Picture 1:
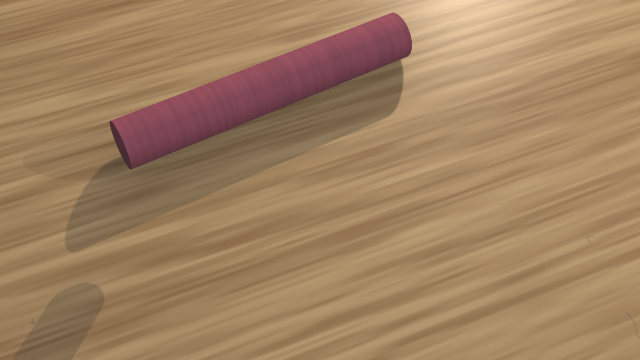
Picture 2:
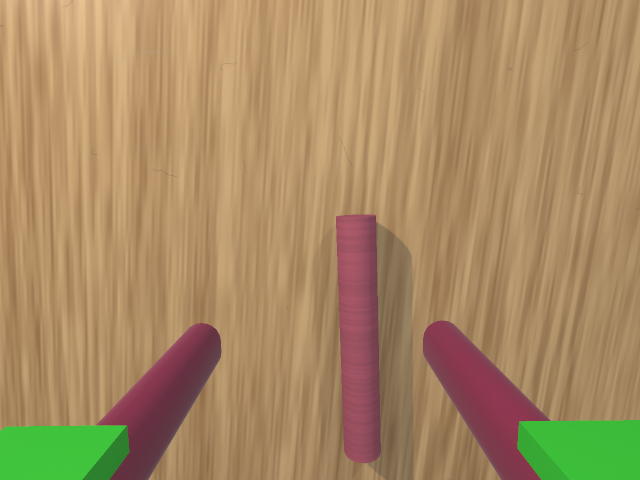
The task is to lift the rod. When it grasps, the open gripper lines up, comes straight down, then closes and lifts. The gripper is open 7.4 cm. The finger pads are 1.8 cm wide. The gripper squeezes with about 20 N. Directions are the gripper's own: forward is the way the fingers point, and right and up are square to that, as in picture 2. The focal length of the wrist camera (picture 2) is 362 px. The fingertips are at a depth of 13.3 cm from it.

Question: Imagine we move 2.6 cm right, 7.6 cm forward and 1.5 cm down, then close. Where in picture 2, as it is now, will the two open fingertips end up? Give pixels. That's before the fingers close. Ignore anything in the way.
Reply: (302, 314) and (429, 312)

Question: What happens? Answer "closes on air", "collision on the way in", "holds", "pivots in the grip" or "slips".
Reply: holds
